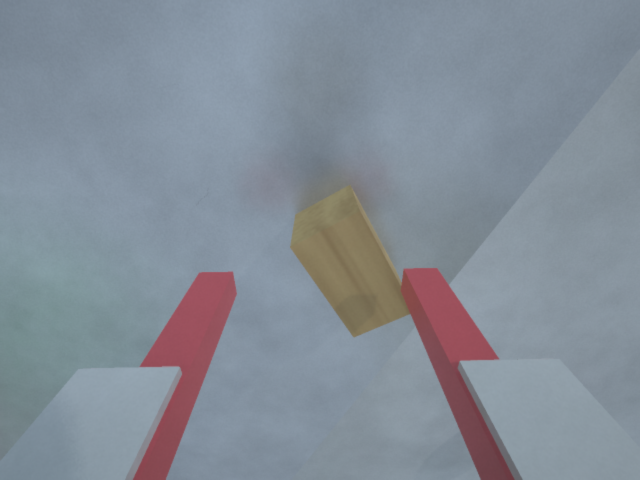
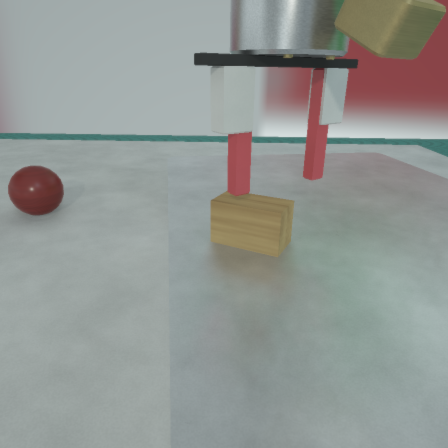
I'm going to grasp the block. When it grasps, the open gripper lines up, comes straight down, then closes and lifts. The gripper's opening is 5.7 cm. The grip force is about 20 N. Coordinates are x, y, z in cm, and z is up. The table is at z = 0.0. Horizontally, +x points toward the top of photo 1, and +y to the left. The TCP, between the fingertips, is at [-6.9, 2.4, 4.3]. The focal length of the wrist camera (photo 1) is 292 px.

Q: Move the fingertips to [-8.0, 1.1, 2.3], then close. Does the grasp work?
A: Yes.

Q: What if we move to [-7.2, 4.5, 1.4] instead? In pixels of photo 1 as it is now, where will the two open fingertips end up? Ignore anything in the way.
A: [203, 249] and [334, 246]

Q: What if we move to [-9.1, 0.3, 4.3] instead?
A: [298, 327] and [447, 324]
